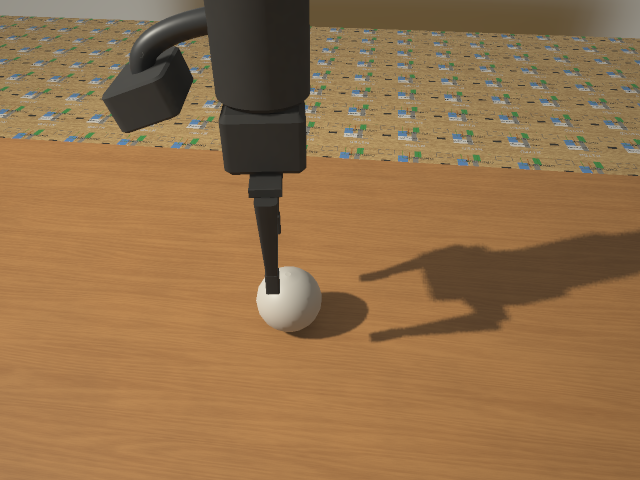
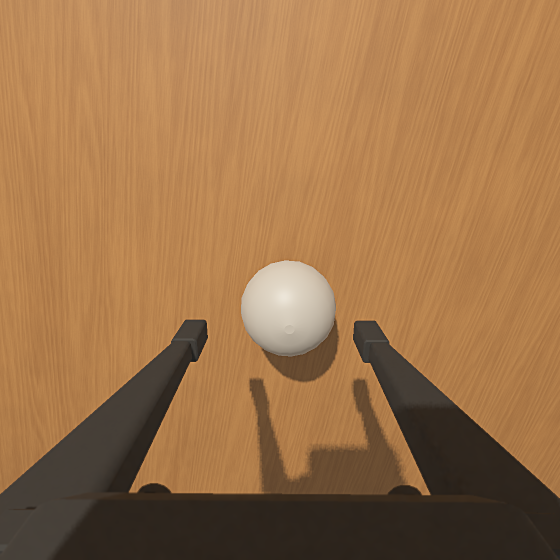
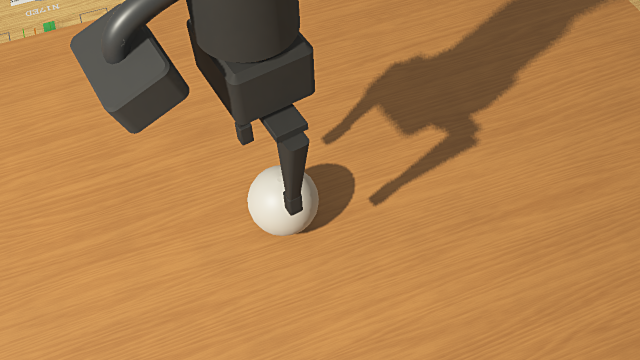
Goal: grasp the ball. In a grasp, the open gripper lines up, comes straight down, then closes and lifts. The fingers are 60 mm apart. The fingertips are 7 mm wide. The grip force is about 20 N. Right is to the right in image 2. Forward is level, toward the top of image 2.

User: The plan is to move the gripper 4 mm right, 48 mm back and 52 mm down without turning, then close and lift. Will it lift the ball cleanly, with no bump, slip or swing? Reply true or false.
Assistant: false

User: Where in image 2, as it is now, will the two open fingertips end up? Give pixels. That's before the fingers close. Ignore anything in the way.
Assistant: [237, 360] and [335, 361]
